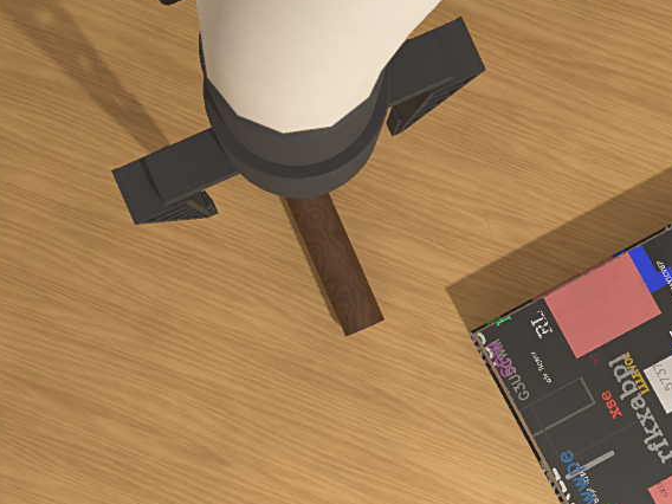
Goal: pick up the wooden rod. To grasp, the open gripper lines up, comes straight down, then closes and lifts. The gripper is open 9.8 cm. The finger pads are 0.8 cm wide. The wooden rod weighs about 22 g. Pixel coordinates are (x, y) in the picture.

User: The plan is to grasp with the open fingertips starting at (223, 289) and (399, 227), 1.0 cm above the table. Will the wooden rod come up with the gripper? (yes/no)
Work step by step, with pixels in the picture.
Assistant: Way in: clear.
The fingers overlap it by 1.2 cm from their tips.
Width at the pads: 2.1 cm
Once gripped, the pads press on it head-on.
Weight: about 22 g
Center of mass: (328, 243), 0.4 cm horizontally from the middle of where it's gripped
The pads can hold that.
Answer: yes
